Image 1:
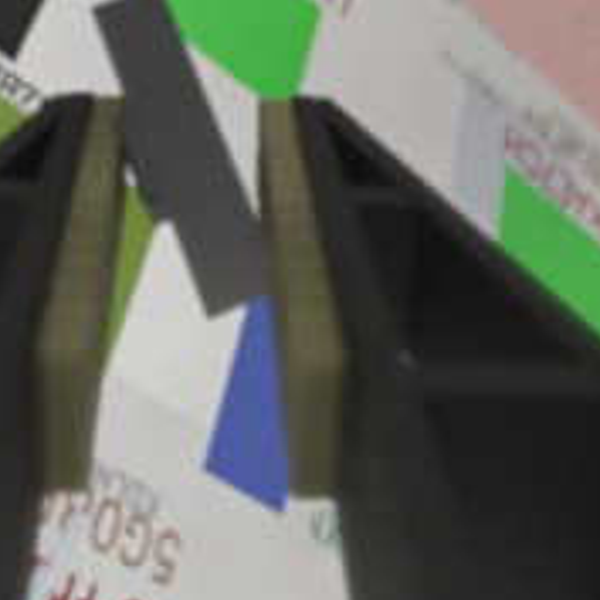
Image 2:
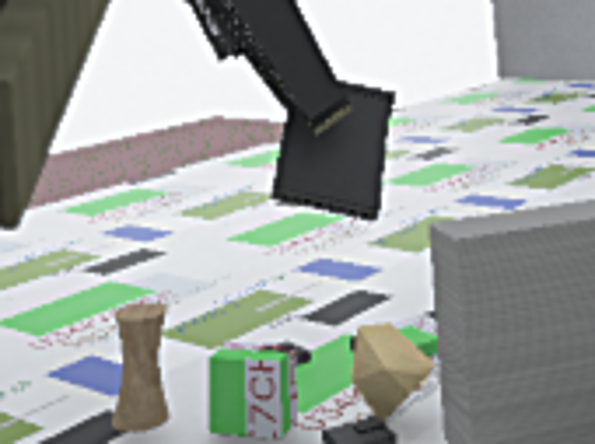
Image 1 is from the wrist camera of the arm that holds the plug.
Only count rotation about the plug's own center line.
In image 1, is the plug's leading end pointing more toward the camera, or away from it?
away
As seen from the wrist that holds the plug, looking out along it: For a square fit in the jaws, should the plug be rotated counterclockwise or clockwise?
clockwise
